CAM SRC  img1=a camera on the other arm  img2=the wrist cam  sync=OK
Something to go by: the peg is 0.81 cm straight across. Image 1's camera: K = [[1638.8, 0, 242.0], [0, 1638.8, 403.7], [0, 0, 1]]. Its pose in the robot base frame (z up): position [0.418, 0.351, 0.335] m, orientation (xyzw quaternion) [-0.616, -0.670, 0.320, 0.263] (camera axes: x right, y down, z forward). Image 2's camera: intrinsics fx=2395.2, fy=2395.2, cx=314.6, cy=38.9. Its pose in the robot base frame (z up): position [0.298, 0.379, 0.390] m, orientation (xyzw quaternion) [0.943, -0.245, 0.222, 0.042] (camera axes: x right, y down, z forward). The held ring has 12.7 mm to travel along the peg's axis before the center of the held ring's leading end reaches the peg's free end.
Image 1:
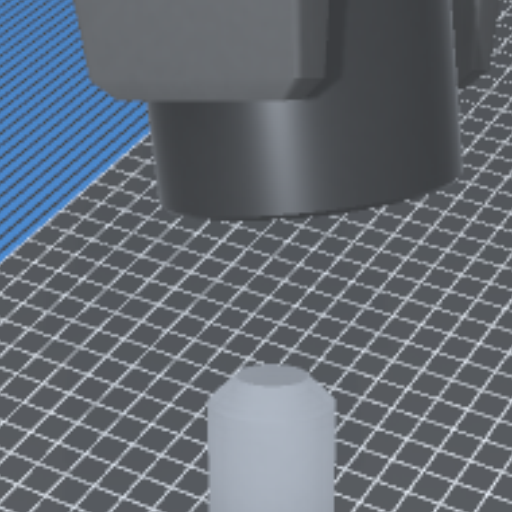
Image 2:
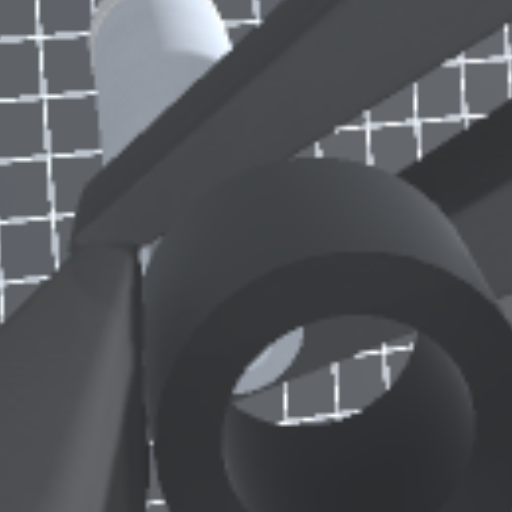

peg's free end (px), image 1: (272, 375)
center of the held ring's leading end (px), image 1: (310, 189)
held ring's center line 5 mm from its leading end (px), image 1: (302, 101)
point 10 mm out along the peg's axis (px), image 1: (273, 217)
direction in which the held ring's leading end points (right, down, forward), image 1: [0.11, 0.95, 0.29]
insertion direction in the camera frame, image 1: [0.00, 0.95, 0.32]
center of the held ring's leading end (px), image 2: (307, 320)
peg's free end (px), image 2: (235, 333)
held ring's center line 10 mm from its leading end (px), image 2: (337, 401)
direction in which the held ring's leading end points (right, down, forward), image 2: [-0.14, -0.26, 0.95]
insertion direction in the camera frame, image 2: [-0.11, -0.16, 0.98]
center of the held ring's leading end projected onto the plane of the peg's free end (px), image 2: (283, 258)
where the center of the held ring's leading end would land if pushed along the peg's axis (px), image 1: (307, 398)
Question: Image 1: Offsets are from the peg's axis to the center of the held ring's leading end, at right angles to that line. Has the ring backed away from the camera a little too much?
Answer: No
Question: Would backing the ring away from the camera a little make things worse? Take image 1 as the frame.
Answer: No
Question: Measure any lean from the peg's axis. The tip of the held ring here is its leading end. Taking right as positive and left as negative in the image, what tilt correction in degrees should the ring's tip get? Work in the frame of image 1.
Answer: -6°
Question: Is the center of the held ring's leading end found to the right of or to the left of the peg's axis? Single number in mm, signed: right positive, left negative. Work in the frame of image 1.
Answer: 2.2
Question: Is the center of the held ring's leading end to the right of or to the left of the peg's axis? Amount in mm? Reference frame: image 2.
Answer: right, 3.8 mm
